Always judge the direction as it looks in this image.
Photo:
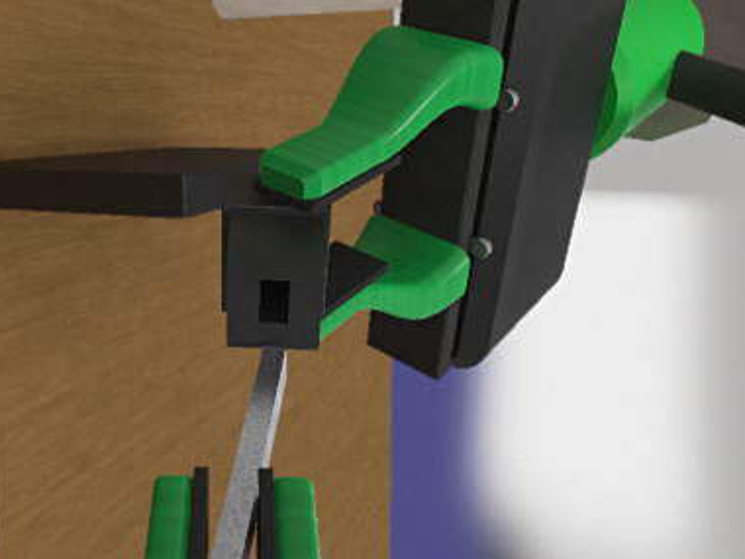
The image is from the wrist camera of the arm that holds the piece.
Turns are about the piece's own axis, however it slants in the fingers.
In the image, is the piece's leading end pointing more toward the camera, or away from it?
Away
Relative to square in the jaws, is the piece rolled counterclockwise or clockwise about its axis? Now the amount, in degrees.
Counterclockwise, 2.2 degrees
